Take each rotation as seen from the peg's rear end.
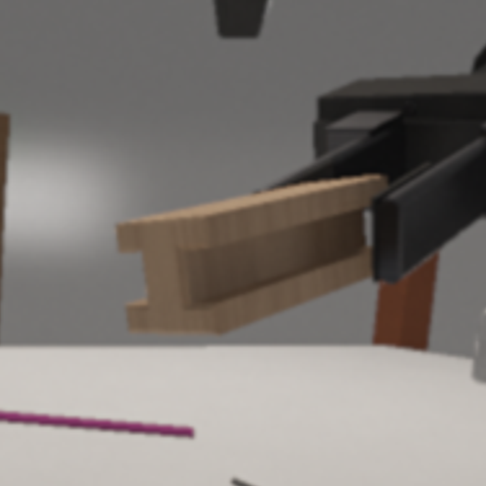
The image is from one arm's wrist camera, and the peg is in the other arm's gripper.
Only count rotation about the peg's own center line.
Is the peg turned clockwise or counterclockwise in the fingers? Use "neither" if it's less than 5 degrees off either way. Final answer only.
clockwise

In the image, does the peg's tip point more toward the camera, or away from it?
toward
